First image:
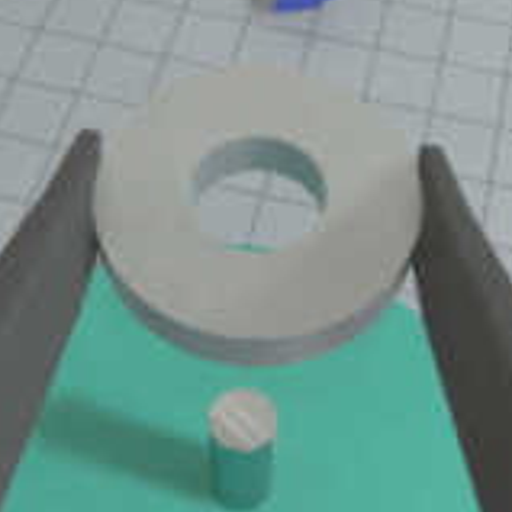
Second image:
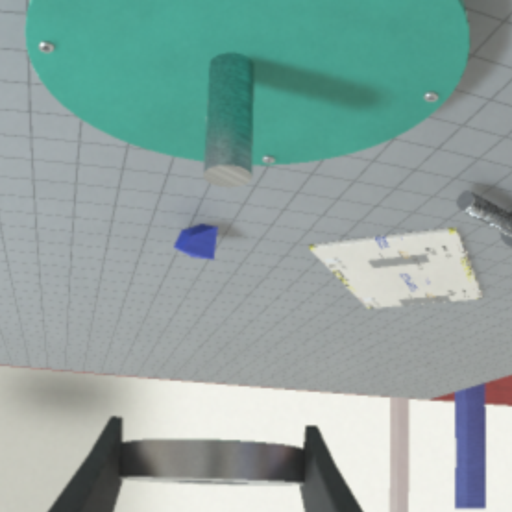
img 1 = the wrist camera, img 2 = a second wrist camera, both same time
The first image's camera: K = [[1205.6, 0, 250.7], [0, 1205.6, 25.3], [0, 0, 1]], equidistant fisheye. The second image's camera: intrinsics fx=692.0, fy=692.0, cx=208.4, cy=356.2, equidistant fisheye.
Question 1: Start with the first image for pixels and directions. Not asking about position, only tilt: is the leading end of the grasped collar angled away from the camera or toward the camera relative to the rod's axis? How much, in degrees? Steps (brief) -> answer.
Leading end at (256, 225)
10 mm back along its center line: (257, 192)
If it were straight, that would be at (258, 192)
The difference has a component of 0.0 px away from the camera
At about 5.1 px/mm, that's 0.0 / 5.1 = 0.0 mm
Its tail end leans asin(0.0 / 10) = 0° that way
Final answer: 0°
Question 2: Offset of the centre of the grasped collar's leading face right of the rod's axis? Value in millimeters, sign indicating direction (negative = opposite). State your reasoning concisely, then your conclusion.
Leading end at (256, 225), rod at (243, 419)
Gap along the axis ≈ 87.5 mm
Pushed straight on, it lands at (247, 426)
Its miss has a component of 4.6 px right
Scale that way ≈ 4.35 px/mm
Offset = 4.6 / 4.35 = 1.1 mm
Final answer: +1.1
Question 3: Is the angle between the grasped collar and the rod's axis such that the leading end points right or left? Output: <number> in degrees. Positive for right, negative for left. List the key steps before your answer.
Leading end at (256, 225)
10 mm back along its center line: (257, 192)
If it were straight, that would be at (258, 192)
The difference has a component of 0.7 px left
At about 6.18 px/mm, that's 0.7 / 6.18 = 0.1 mm
Its tail end leans asin(0.1 / 10) = 1° that way, so its leading end points right
Final answer: +1
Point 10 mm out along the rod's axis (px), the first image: (244, 401)
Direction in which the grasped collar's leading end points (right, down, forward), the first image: [-0.01, 0.67, 0.74]
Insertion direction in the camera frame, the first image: [-0.02, 0.67, 0.74]
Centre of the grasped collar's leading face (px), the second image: (212, 447)
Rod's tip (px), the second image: (227, 176)
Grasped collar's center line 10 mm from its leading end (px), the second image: (211, 482)
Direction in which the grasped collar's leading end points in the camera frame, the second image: [0.03, -0.98, 0.21]
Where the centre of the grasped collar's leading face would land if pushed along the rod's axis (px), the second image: (224, 173)
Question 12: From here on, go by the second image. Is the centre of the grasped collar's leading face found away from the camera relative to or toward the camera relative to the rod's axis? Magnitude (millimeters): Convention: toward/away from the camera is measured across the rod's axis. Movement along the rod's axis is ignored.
1.8 mm toward
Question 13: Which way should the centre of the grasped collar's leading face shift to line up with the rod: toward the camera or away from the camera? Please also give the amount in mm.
1.8 mm away
